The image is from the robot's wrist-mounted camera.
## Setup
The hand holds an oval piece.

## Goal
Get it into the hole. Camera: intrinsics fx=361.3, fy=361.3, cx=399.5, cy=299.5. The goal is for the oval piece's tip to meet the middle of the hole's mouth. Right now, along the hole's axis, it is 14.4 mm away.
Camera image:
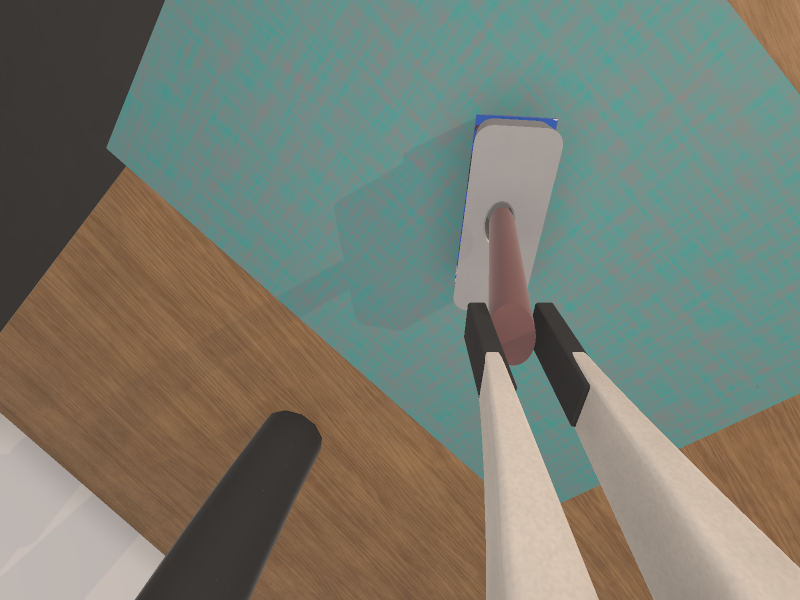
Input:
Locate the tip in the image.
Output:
(502, 228)
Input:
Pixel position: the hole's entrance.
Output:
(498, 224)
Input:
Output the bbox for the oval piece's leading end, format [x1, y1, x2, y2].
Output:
[488, 207, 515, 248]
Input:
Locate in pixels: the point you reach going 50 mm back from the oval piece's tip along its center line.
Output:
(505, 266)
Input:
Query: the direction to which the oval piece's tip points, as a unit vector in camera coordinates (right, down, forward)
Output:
[0.21, -0.50, 0.84]
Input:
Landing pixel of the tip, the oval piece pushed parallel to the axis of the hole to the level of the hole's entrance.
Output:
(501, 220)
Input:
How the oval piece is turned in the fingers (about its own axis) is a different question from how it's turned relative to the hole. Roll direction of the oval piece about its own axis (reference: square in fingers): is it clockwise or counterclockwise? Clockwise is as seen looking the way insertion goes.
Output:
counterclockwise
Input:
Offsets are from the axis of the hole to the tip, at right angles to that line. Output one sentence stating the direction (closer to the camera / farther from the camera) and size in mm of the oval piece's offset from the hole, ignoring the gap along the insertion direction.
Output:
The oval piece is 2.4 mm closer to the camera.
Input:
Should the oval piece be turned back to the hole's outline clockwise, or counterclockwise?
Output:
clockwise
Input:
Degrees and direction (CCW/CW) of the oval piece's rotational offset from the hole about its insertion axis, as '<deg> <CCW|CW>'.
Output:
14 CCW
